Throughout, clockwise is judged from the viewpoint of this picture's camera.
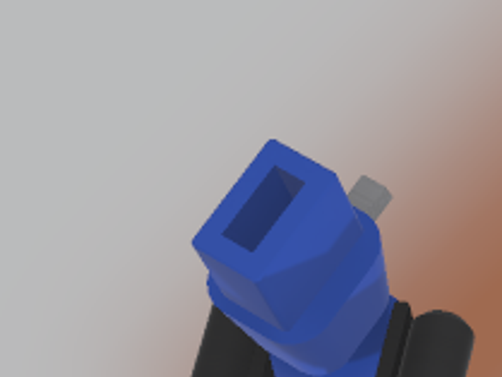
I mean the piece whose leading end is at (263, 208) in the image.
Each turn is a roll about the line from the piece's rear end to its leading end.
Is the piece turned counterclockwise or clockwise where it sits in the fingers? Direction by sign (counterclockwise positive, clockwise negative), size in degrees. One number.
-24

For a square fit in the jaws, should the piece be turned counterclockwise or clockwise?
Counterclockwise
